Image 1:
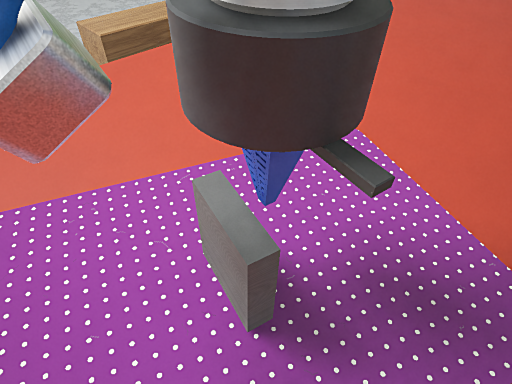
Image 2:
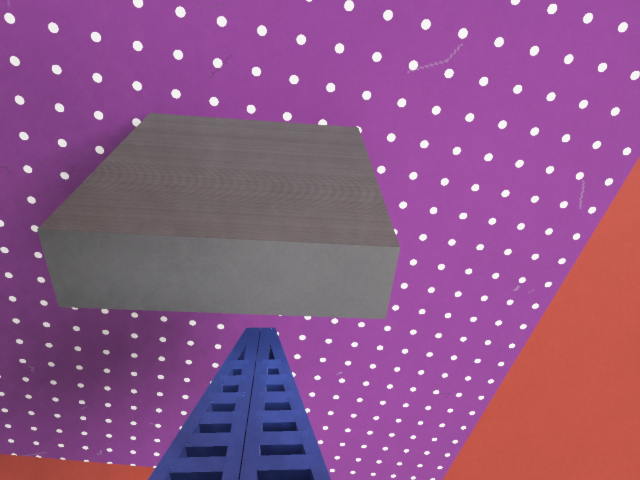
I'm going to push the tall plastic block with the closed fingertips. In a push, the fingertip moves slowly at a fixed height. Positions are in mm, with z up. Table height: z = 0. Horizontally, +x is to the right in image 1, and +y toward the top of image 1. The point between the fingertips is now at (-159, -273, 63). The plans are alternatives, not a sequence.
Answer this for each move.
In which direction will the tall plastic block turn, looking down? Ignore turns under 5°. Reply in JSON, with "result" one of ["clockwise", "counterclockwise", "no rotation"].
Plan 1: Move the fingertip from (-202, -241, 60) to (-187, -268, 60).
{"result": "no rotation"}
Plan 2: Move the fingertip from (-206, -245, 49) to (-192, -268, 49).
{"result": "no rotation"}
